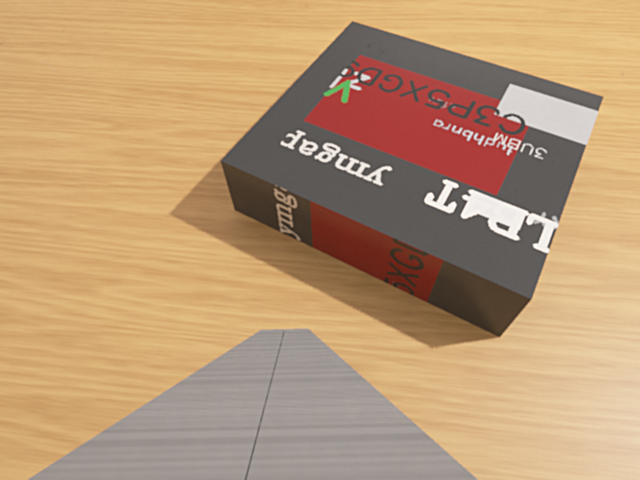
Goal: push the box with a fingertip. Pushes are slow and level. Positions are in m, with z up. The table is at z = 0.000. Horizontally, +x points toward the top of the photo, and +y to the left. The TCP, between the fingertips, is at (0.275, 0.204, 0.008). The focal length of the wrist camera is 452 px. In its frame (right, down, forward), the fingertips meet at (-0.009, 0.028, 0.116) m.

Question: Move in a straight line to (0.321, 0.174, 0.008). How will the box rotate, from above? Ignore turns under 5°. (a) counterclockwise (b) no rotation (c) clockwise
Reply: b

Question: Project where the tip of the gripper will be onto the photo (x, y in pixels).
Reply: (387, 203)

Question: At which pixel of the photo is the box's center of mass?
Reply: (414, 154)

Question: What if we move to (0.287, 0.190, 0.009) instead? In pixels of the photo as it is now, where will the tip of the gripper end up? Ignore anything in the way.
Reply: (341, 301)
